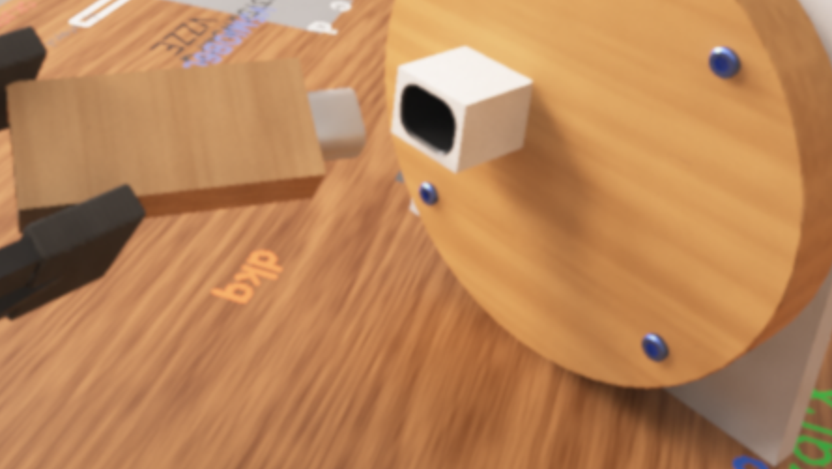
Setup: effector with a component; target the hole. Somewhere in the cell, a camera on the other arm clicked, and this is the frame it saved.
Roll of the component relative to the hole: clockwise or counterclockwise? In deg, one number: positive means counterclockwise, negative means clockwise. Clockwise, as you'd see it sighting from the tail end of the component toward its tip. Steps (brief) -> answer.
Across its tip, its midline runs from (347, 94) to (362, 151)
Matched to the hole, that would run from (344, 107) to (365, 138)
So it's rolled about 35° clockwise
=> -35

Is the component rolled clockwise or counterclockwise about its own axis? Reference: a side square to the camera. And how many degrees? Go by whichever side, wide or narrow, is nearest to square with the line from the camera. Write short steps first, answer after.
Across its tip, its midline runs from (347, 94) to (362, 151)
Square to the camera, that would run from (351, 90) to (358, 154)
So it's rolled about 24° counterclockwise
=> 24° counterclockwise

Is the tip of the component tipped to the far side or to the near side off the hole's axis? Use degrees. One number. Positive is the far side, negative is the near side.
-17

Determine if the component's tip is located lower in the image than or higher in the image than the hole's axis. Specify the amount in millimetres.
3.9 mm higher

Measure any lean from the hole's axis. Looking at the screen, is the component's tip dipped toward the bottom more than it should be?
Yes

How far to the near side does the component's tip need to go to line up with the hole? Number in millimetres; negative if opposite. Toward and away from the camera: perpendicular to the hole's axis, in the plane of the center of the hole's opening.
+4.9
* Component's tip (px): (355, 122)
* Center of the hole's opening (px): (426, 119)
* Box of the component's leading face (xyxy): [344, 89, 365, 155]
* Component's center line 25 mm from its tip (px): (231, 135)
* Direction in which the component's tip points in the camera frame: [0.96, -0.08, 0.25]

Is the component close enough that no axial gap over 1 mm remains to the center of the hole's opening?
No
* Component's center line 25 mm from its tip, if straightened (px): (251, 157)
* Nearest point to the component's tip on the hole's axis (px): (375, 136)
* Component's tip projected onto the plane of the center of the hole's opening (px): (405, 105)
